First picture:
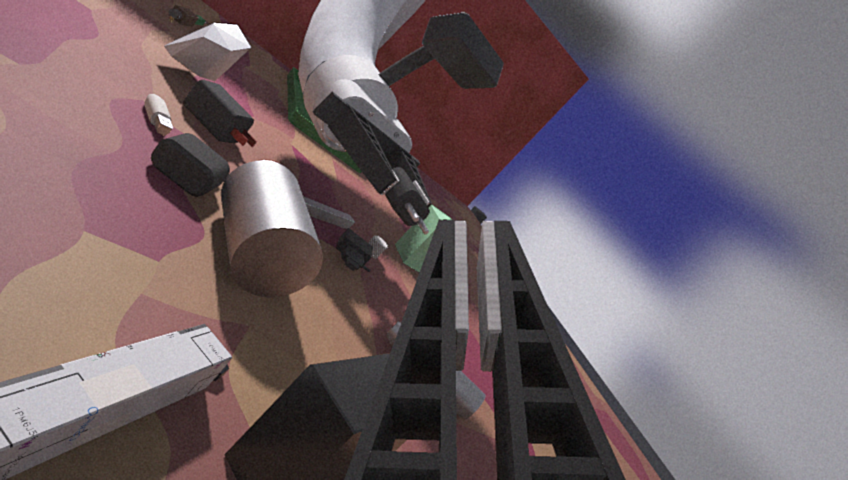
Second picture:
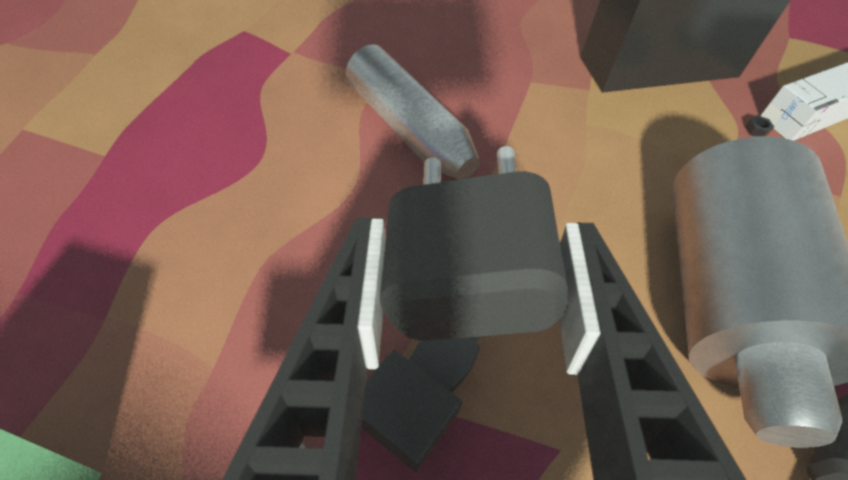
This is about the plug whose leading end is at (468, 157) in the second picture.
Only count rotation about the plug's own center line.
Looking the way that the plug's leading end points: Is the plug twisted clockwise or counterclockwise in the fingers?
Counterclockwise
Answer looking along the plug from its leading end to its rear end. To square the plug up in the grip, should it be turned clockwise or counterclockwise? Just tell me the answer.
Counterclockwise
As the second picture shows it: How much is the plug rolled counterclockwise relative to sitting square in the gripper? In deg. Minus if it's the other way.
12.8
